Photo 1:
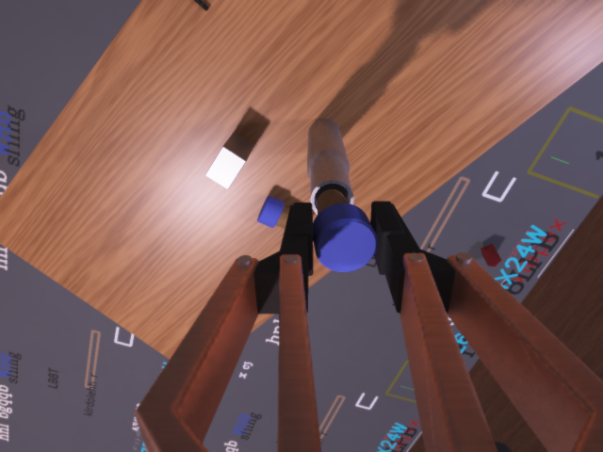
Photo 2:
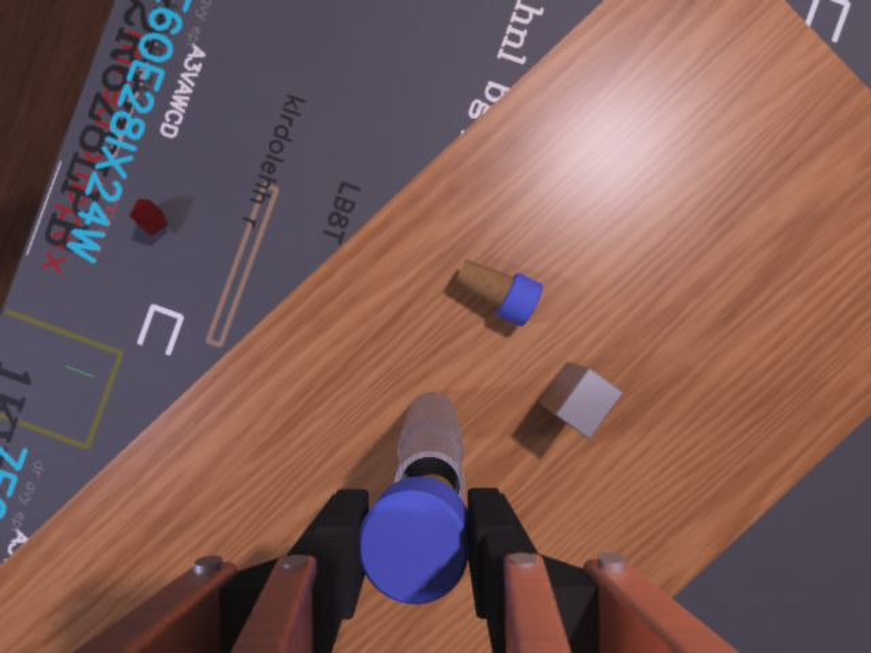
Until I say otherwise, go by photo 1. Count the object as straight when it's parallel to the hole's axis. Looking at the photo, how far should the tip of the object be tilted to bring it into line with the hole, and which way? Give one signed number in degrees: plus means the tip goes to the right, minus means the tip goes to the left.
6°
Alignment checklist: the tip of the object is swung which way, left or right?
left
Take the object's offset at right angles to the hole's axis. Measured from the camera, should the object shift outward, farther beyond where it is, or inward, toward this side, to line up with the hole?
Outward
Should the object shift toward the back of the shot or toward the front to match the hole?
Toward the back
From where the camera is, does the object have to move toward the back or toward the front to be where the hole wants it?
back
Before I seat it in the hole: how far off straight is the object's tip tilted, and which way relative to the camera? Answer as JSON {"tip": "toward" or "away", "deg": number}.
{"tip": "toward", "deg": 3}
